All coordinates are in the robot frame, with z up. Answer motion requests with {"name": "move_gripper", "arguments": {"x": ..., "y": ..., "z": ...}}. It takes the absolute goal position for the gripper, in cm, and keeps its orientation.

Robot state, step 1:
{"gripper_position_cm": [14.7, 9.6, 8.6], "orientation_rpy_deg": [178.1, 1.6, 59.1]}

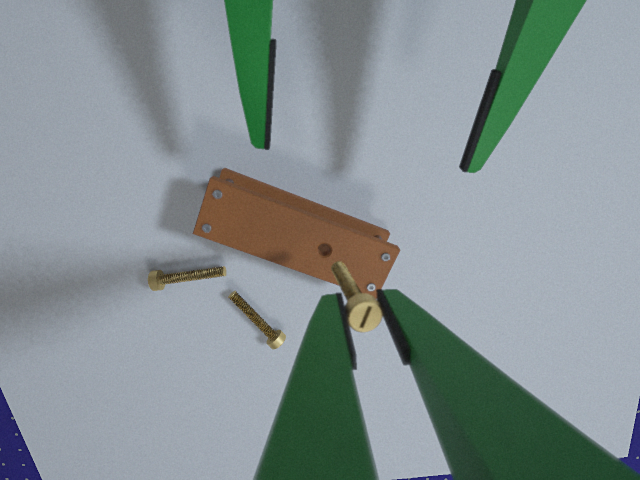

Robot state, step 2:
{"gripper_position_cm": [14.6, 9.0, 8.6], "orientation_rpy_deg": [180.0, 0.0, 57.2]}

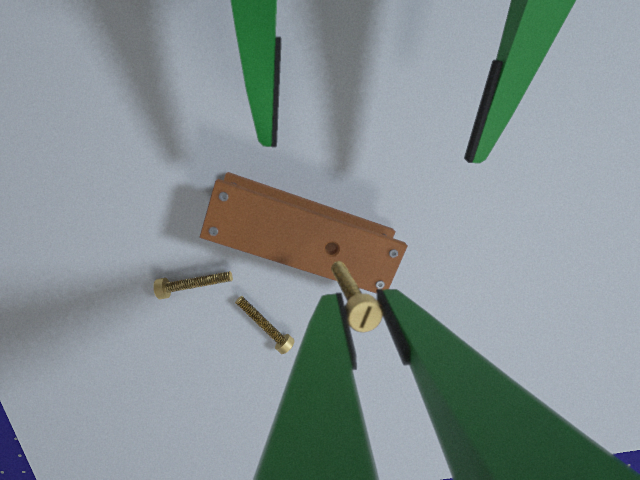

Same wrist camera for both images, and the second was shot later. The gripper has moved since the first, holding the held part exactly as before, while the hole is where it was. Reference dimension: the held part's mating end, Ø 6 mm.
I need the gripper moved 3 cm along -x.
{"name": "move_gripper", "arguments": {"x": 11.6, "y": 9.0, "z": 8.6}}
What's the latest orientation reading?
[180.0, 0.0, 57.2]
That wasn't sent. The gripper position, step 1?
[14.7, 9.6, 8.6]
